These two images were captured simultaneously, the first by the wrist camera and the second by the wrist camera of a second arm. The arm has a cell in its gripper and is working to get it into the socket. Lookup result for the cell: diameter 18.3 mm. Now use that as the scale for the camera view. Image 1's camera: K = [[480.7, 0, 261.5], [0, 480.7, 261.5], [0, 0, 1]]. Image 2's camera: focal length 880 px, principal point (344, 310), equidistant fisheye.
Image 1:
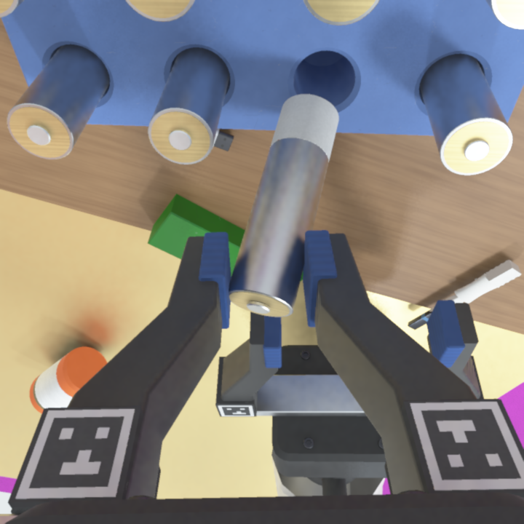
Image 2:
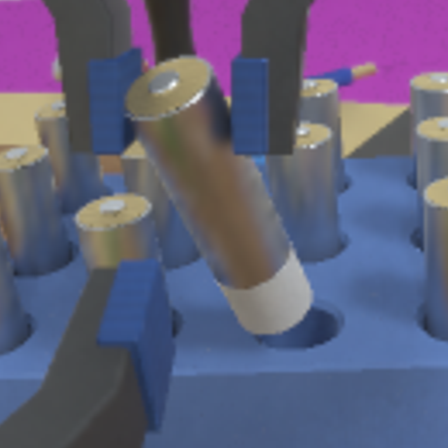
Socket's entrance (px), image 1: (324, 83)
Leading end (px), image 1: (310, 114)
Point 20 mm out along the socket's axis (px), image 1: (325, 117)
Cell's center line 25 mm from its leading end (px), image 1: (292, 179)
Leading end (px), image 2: (274, 304)
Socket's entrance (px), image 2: (297, 322)
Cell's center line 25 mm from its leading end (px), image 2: (238, 231)
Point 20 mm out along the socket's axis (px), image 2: (289, 250)
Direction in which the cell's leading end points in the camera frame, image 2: [0.25, 0.61, 0.75]
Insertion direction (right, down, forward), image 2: [0.07, 0.84, 0.54]
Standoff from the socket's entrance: 9 mm
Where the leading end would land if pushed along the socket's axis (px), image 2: (278, 336)
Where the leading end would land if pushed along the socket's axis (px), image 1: (310, 99)
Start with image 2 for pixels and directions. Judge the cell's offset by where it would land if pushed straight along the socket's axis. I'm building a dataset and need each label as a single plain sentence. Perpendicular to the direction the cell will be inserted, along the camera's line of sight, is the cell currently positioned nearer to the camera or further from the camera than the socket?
It is positioned nearer to the camera.
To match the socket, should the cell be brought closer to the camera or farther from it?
Farther
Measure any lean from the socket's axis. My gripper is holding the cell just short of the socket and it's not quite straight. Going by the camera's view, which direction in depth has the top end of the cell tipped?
Toward the camera
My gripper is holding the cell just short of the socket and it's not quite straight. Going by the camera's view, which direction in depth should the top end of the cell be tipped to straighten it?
Away from the camera
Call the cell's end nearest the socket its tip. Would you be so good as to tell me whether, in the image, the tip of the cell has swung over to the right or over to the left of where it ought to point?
It has swung 13° over to the right.
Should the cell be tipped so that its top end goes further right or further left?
right
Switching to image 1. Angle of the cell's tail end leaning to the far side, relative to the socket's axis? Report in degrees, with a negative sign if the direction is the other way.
+17
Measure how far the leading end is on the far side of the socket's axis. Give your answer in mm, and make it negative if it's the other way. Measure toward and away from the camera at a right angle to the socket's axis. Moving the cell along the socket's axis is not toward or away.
+5
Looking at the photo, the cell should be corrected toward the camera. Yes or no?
Yes
